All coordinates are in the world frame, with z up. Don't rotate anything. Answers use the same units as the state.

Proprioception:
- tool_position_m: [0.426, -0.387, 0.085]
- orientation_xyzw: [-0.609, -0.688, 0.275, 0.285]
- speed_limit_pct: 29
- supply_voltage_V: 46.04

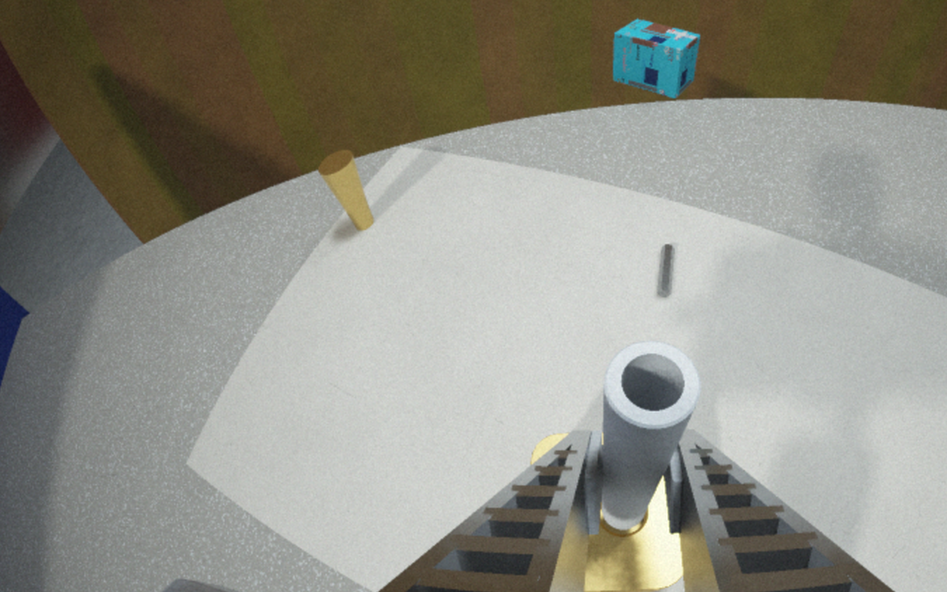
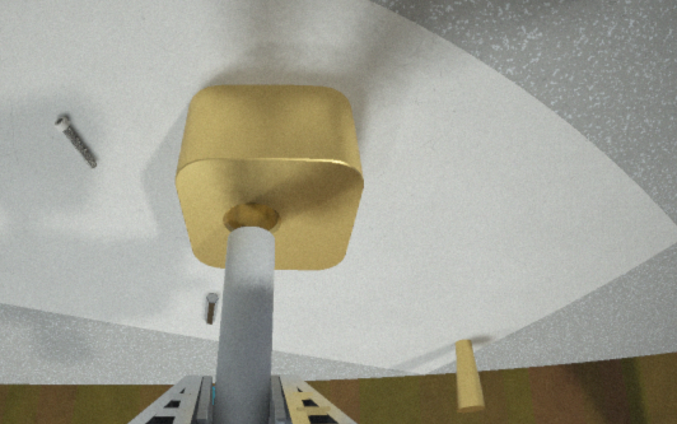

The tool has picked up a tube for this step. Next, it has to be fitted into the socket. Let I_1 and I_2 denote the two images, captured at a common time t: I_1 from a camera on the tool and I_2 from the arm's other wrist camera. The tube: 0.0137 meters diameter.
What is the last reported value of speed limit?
29%
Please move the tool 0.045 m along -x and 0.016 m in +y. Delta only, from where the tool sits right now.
[-0.045, 0.016, 0.000]
